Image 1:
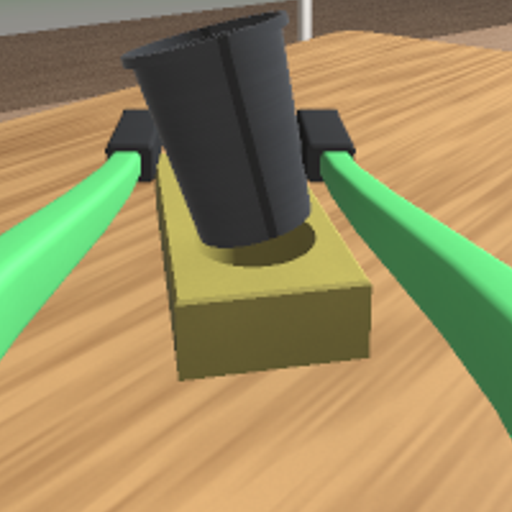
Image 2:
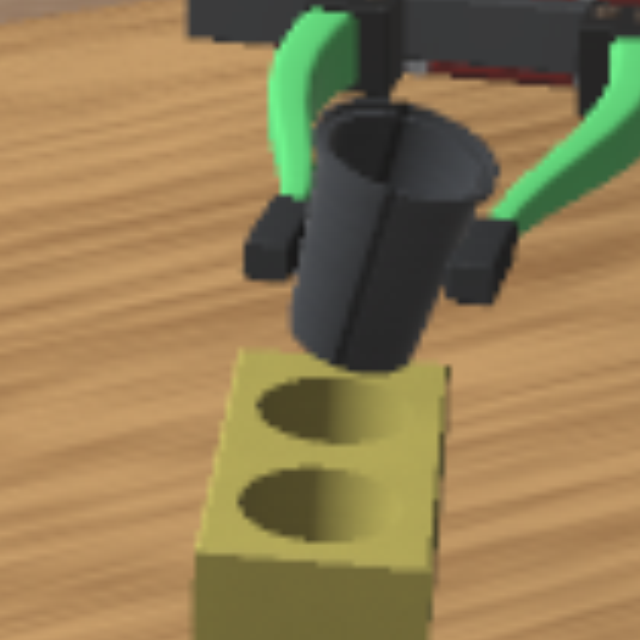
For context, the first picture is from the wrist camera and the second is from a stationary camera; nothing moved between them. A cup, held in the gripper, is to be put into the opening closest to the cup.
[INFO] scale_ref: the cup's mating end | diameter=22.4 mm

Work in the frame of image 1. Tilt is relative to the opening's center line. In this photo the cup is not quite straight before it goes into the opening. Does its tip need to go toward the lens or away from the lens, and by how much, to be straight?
Away from the lens, 5.8°
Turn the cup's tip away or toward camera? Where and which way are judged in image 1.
away
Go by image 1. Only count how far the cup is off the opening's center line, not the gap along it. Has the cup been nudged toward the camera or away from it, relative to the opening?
Toward it
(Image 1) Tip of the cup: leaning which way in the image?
Right
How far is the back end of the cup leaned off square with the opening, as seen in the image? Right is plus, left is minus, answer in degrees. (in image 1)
-13.7°
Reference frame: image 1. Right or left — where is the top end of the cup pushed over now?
It is pushed over to the left.
